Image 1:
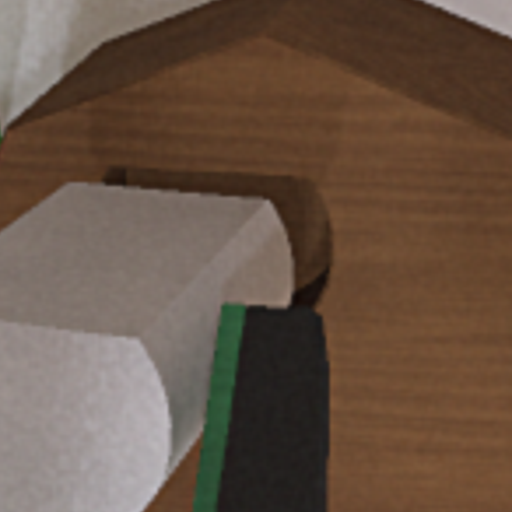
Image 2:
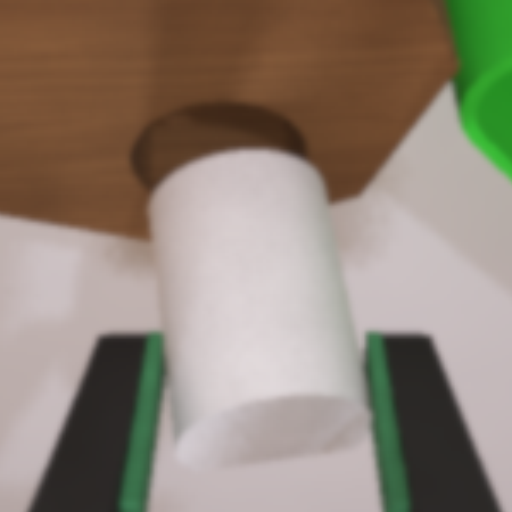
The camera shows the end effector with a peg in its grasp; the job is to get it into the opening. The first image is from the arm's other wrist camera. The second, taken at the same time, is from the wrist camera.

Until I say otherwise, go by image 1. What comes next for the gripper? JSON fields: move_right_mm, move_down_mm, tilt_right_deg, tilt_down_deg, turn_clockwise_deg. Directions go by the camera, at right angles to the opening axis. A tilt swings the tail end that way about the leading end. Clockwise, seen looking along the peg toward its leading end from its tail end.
{"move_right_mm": 2.3, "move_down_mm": 0.7, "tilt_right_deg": 5, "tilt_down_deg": 2, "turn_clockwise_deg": 0}

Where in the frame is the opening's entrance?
[209, 239]

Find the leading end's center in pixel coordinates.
[169, 259]

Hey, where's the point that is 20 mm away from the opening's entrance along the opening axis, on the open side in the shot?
[161, 314]

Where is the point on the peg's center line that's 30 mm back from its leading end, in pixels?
[55, 371]

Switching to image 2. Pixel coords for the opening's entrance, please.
[219, 160]

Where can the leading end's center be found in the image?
[237, 203]

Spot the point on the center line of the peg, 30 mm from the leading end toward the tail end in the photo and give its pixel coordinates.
[267, 387]

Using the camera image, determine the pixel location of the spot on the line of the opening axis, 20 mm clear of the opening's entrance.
[225, 271]

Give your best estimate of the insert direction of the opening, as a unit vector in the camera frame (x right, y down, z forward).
[-0.06, -0.80, 0.60]

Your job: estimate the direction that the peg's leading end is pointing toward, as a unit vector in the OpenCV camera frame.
[-0.15, -0.81, 0.56]

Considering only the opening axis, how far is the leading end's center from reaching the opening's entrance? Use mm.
7.8 mm

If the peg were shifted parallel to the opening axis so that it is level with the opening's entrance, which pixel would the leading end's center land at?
[234, 162]

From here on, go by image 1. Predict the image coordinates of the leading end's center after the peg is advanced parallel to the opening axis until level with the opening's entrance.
[188, 232]
